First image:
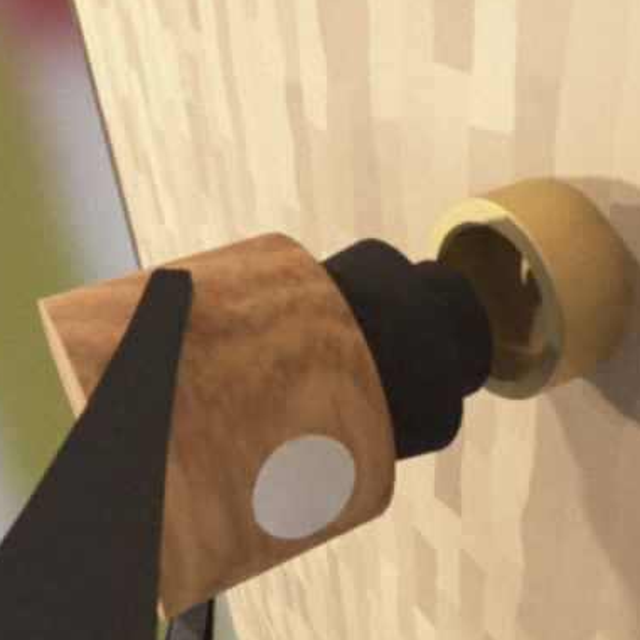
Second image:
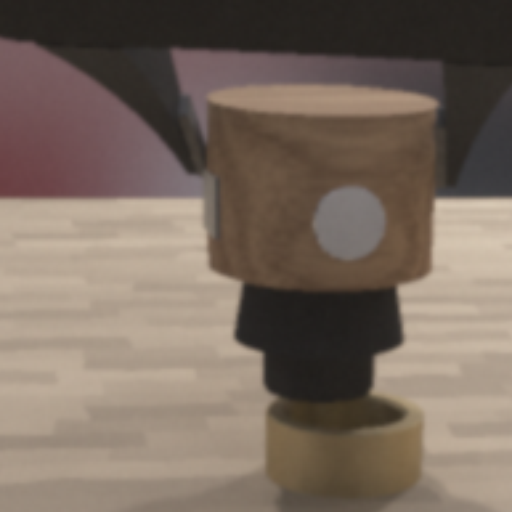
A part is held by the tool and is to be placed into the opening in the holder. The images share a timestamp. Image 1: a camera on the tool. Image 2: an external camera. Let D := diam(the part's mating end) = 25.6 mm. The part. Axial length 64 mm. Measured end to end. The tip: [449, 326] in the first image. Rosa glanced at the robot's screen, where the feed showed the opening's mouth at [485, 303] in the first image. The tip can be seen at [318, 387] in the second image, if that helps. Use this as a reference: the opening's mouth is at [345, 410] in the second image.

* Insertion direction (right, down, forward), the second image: [-0.04, 0.92, 0.38]
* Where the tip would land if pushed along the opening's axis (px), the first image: [466, 320]

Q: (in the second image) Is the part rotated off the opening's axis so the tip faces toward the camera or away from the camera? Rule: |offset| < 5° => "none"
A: none
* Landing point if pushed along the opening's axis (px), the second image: [317, 404]

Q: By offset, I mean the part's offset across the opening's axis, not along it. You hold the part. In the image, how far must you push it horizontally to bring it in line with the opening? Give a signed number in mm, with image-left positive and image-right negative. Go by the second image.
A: -6.2 mm

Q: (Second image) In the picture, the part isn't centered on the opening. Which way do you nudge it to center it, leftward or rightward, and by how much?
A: Rightward, 6.2 mm
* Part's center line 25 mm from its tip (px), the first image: [328, 373]
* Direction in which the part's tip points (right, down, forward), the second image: [-0.04, 0.93, 0.38]
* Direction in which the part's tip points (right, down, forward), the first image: [0.87, -0.34, 0.36]

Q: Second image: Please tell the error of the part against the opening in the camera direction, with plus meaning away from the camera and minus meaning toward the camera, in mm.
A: +3.9 mm

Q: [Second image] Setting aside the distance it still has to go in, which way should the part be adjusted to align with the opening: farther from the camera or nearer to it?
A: Nearer
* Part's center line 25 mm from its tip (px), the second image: [320, 279]
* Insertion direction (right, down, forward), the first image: [0.86, -0.34, 0.36]
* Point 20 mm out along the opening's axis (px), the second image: [347, 324]

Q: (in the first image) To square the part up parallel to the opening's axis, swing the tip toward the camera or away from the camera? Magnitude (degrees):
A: Away, 0.5°
